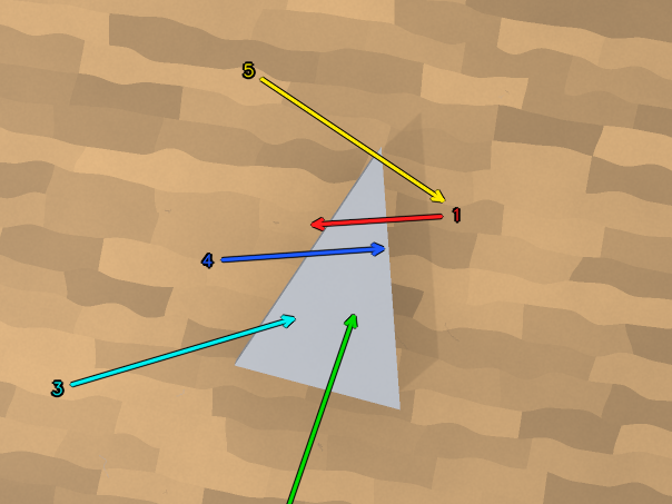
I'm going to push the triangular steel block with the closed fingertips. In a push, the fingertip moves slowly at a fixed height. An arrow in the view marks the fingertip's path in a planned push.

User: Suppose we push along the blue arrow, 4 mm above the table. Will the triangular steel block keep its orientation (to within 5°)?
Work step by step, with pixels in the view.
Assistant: The push goes from (222, 259) to (382, 248).
In the view, it goes mostly right.
The center of mass is at (335, 306).
The push's line passes above the center of mass.
Pushing right, above the center of mass, turns it clockwise.
Answer: No.
